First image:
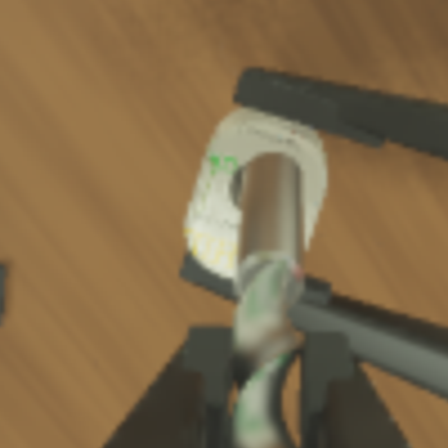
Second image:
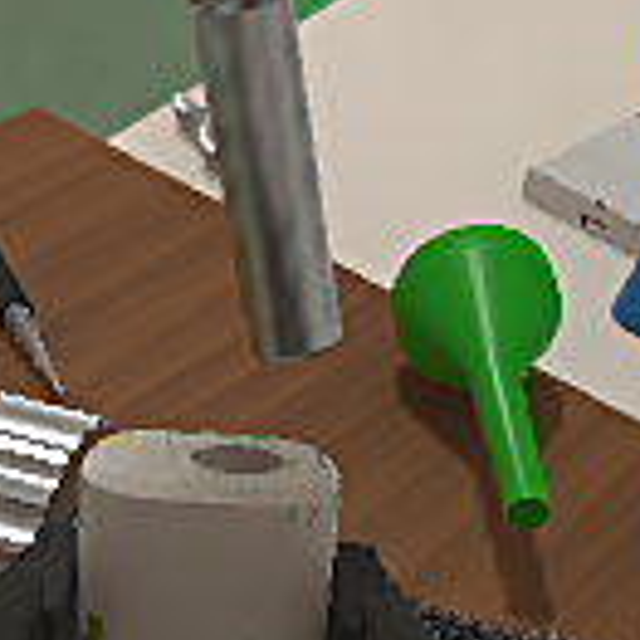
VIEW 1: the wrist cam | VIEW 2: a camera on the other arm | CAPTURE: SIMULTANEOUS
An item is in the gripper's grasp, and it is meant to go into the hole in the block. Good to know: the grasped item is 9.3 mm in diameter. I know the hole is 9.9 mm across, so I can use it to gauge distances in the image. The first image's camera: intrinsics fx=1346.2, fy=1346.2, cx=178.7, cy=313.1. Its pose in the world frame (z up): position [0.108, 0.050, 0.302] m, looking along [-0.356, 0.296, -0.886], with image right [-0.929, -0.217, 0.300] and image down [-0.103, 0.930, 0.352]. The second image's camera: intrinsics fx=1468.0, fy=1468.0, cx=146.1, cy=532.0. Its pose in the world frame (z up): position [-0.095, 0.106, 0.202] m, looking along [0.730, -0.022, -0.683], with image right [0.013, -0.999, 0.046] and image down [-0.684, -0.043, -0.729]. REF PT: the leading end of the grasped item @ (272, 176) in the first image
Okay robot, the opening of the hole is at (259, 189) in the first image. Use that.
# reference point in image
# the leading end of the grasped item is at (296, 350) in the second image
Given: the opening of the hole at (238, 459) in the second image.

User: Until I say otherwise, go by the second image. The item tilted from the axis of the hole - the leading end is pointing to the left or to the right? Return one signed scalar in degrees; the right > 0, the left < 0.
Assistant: +13
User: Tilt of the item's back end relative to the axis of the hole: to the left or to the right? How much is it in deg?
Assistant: 13° left
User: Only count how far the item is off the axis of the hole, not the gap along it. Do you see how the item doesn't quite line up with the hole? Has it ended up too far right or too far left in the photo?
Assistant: It's ended up too far right.
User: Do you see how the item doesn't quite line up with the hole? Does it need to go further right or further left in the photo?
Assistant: It needs to go further left.
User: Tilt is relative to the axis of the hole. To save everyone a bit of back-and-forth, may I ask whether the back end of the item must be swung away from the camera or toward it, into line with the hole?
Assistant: Away
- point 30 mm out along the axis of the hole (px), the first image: (254, 231)
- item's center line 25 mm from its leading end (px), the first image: (270, 254)
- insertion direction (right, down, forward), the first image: [0.08, -0.29, 0.96]
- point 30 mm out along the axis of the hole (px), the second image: (260, 160)
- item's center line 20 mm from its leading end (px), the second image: (264, 148)
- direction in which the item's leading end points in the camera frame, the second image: [0.19, 0.90, 0.40]
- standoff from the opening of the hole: 12.0 mm
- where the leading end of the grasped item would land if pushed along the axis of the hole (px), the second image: (286, 465)
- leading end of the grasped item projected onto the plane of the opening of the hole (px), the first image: (273, 162)
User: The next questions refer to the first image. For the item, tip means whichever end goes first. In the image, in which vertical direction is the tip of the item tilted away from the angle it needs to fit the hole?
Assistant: Up
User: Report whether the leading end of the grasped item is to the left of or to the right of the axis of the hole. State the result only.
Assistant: right
